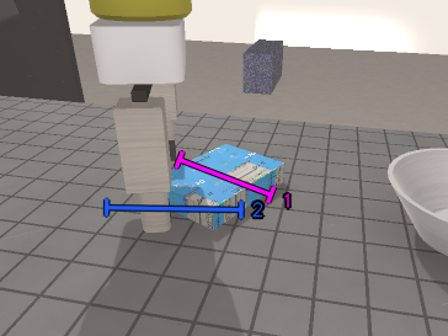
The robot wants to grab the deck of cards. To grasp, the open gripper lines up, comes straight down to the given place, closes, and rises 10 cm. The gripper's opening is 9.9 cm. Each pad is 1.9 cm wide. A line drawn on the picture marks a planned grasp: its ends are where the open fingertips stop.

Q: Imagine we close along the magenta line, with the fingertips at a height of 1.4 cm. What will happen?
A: It's held firmly, and lifts cleanly.
